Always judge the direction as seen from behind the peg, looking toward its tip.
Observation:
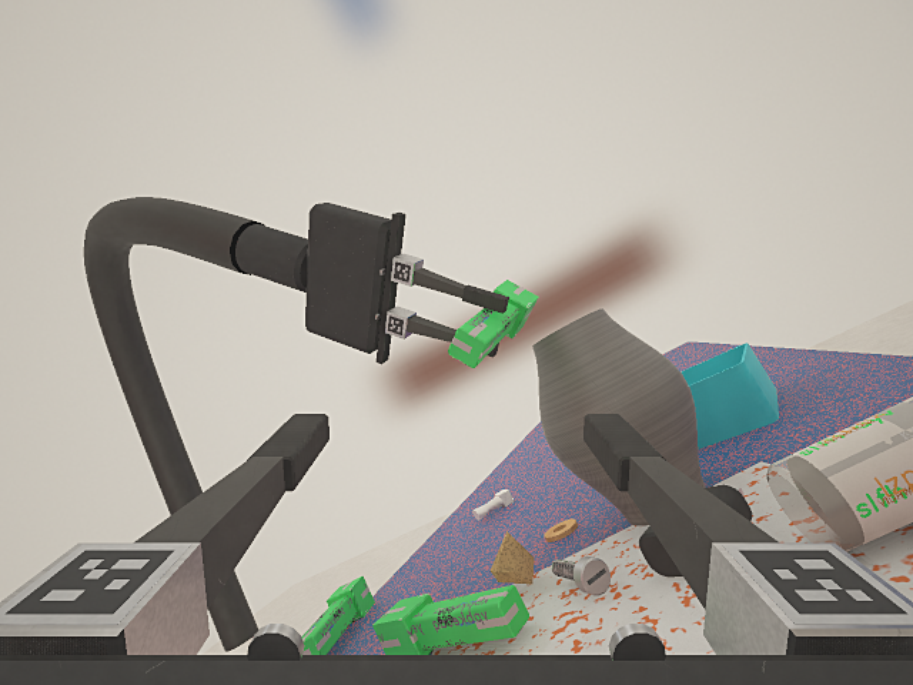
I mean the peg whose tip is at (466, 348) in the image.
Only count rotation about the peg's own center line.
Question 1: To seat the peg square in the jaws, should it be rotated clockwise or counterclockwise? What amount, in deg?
clockwise, 13 degrees
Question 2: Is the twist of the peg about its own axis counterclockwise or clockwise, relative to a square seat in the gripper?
counterclockwise
